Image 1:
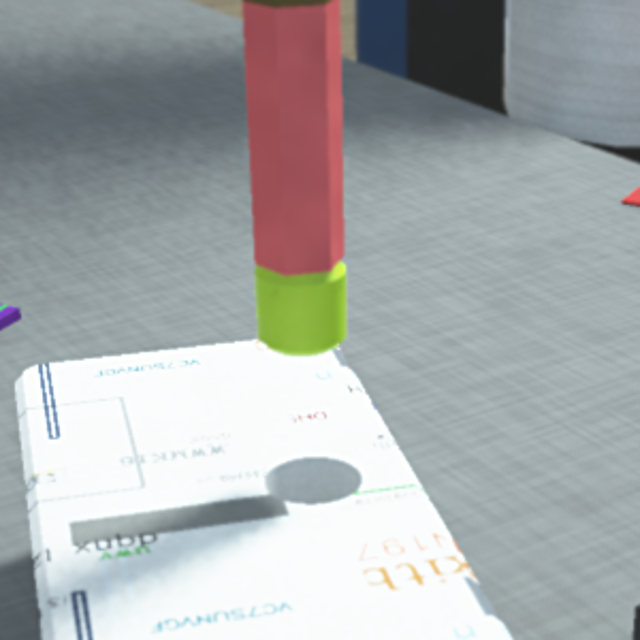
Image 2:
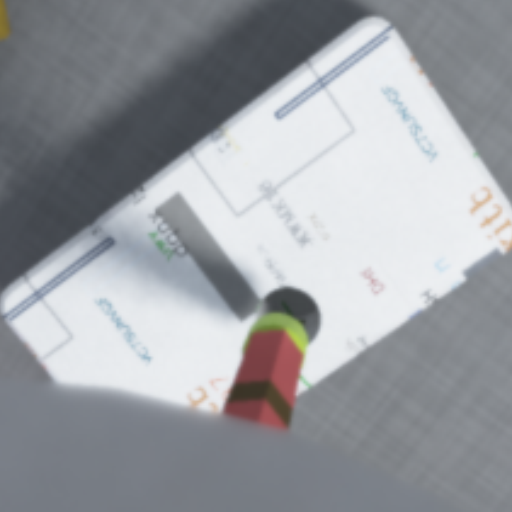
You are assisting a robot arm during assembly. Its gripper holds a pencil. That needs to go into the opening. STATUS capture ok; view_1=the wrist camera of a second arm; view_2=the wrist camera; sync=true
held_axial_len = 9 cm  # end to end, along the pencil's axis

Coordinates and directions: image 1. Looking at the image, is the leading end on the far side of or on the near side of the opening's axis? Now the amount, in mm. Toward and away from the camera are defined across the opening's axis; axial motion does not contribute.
near side, 0.3 mm
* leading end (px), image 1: (302, 343)
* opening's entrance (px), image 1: (313, 480)
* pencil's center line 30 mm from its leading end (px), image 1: (292, 44)
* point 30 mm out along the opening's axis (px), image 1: (305, 211)
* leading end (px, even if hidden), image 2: (277, 341)
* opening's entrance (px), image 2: (288, 319)
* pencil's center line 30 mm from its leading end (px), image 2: (259, 402)
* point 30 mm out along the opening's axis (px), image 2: (273, 370)
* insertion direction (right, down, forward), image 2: [0.00, -0.35, 0.94]
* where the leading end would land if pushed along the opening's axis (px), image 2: (285, 316)
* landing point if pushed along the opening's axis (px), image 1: (307, 481)
